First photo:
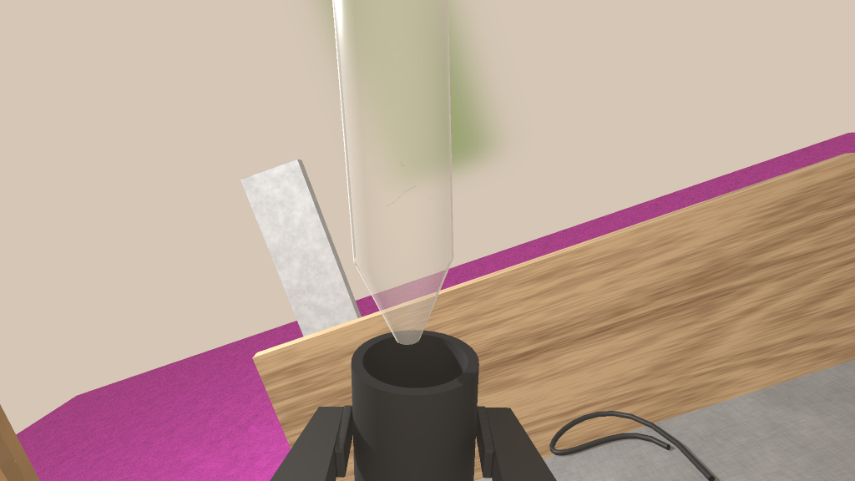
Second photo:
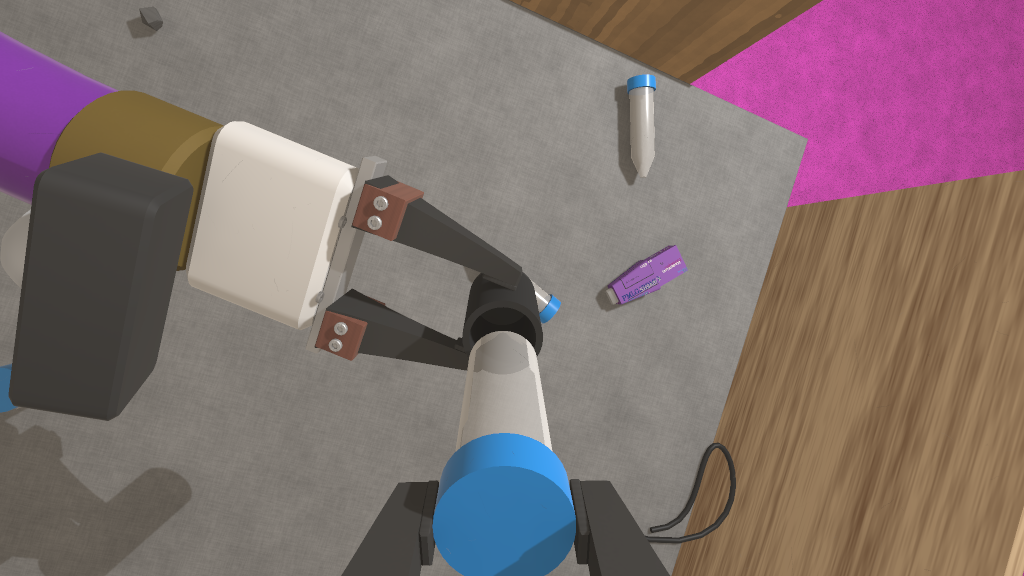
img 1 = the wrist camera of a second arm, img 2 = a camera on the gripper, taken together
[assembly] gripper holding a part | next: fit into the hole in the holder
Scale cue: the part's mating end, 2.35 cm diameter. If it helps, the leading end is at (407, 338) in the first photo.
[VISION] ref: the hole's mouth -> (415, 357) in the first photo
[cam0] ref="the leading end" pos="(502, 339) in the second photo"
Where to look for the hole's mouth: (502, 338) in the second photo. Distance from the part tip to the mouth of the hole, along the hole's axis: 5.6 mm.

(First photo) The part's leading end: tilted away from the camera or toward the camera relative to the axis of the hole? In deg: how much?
Away, 1 degree
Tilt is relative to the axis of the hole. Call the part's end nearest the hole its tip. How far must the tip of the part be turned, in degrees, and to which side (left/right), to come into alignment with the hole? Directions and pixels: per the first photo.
3 degrees, left
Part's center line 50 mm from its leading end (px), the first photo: (397, 130)
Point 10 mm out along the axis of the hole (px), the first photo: (415, 321)
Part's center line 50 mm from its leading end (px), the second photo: (503, 404)
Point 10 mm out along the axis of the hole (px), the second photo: (502, 349)
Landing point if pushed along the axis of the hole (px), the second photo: (502, 333)
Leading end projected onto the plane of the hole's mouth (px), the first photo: (407, 359)
